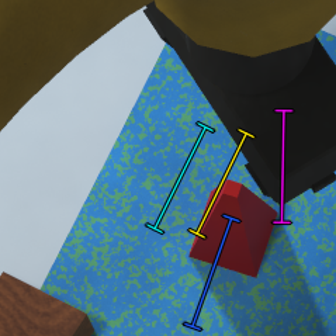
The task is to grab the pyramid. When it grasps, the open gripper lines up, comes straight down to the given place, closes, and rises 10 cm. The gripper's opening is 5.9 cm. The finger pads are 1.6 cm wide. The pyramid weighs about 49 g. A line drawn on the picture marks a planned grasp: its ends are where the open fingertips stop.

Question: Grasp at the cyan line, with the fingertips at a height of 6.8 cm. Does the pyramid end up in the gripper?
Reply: No
